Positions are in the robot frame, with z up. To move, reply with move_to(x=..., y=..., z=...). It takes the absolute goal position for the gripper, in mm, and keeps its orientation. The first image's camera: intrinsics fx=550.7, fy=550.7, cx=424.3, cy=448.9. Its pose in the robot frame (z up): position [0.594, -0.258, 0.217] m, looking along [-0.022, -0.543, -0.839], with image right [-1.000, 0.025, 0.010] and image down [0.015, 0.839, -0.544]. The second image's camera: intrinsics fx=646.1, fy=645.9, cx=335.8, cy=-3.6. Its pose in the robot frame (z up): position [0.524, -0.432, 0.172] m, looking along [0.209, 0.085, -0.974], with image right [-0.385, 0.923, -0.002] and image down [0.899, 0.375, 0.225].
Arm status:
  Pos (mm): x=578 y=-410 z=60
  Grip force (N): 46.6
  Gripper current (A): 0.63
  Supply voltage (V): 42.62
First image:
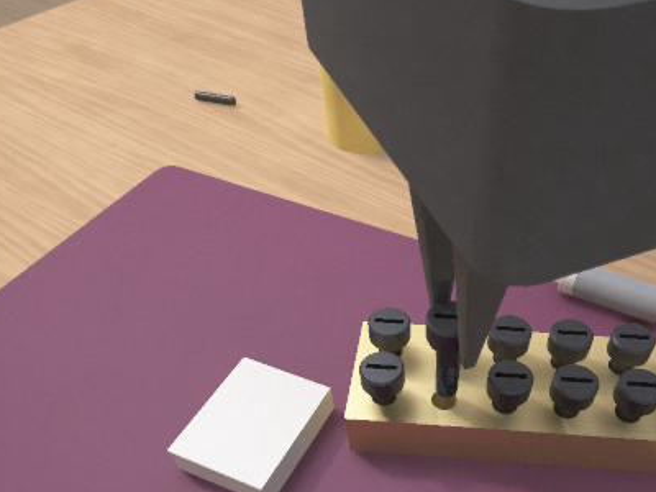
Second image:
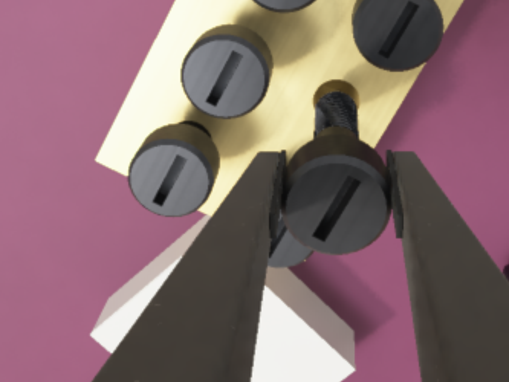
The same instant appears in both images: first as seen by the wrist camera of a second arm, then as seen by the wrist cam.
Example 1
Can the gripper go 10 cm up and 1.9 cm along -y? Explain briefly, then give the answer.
Now at x=578 y=-410 z=60
Move by x=0 y=-19 z=100
x: 578 + 0 = 578
y: -410 - 19 = -429
z: 60 + 100 = 160
Answer: move_to(x=578, y=-429, z=160)
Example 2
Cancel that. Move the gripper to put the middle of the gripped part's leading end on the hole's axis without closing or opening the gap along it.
move_to(x=579, y=-410, z=60)
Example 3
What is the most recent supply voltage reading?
42.62 V
